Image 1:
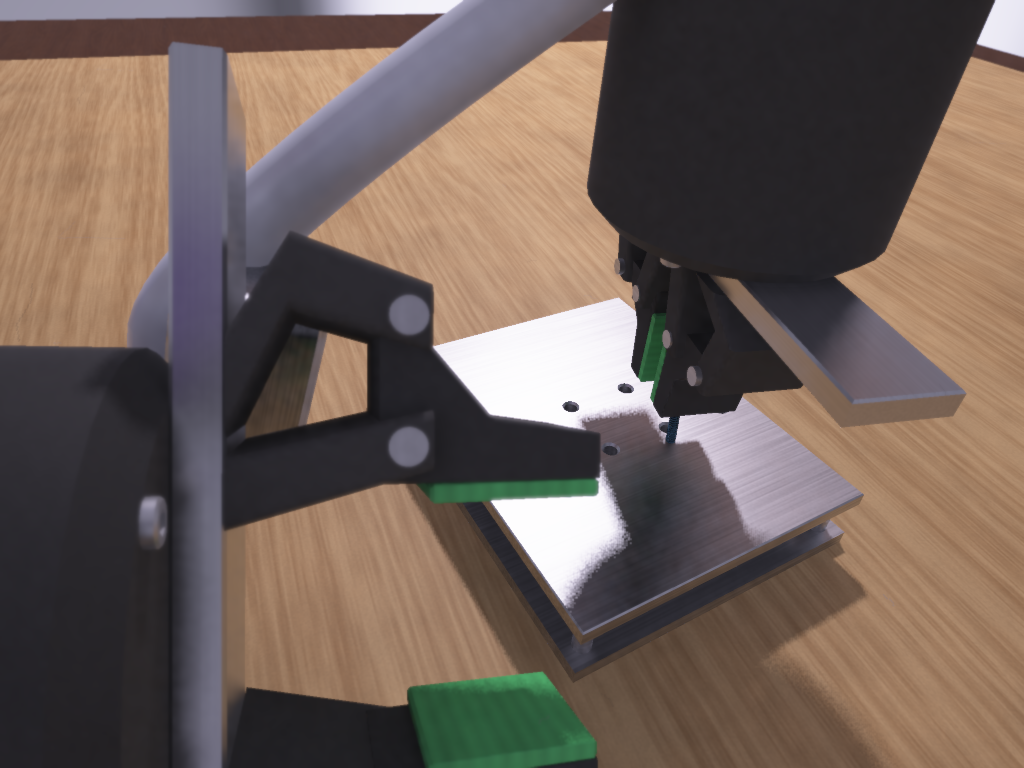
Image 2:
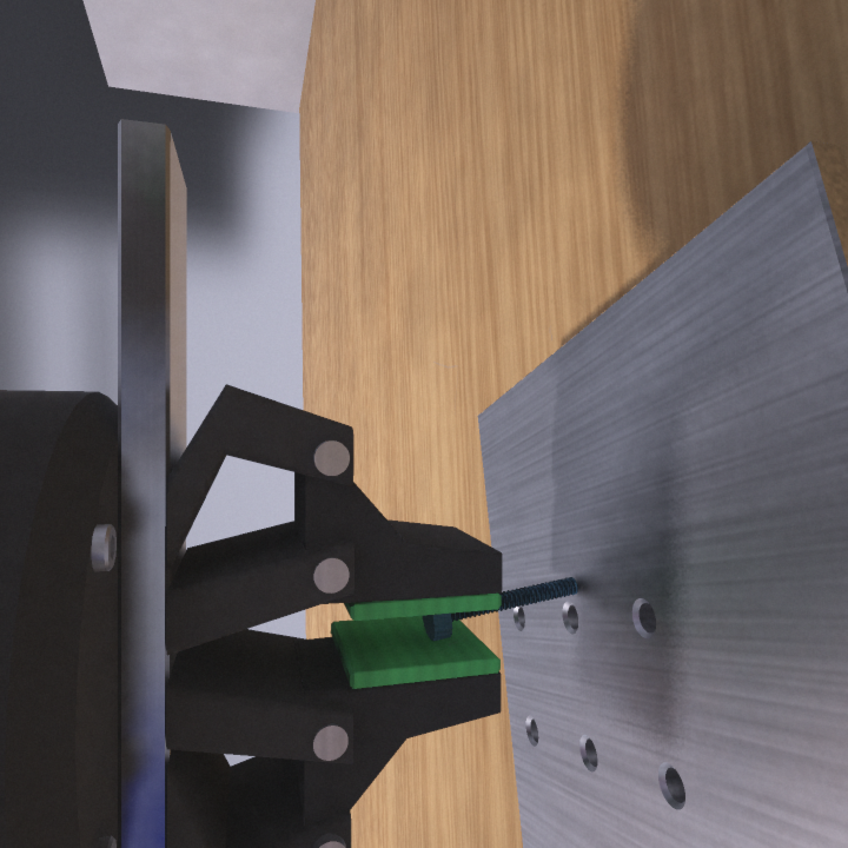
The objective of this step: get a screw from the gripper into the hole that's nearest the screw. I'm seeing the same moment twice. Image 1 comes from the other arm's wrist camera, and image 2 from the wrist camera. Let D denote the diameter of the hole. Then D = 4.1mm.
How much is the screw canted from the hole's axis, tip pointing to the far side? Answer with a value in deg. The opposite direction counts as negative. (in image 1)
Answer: -6
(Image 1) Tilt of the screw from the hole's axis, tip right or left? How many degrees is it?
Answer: Right, 4°
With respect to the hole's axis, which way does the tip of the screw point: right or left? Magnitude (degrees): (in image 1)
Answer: Right, 4°
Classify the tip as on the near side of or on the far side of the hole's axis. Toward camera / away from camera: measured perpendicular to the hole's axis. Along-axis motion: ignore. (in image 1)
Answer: Near side
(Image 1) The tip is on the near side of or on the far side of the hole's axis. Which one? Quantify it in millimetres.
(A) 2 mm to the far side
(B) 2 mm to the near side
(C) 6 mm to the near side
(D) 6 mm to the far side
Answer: C
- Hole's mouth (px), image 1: (667, 427)
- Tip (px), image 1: (670, 440)
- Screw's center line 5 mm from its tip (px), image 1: (672, 426)
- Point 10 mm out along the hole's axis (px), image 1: (674, 401)
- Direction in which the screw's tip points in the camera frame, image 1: [-0.03, 0.86, 0.51]
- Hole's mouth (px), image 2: (570, 617)
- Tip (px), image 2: (573, 585)
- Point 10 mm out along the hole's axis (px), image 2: (516, 622)
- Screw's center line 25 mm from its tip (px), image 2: (431, 616)
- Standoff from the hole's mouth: 0 mm
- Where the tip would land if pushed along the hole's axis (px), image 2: (575, 585)
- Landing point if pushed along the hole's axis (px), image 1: (670, 441)
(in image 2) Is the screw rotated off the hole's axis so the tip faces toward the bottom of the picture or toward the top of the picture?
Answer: Up
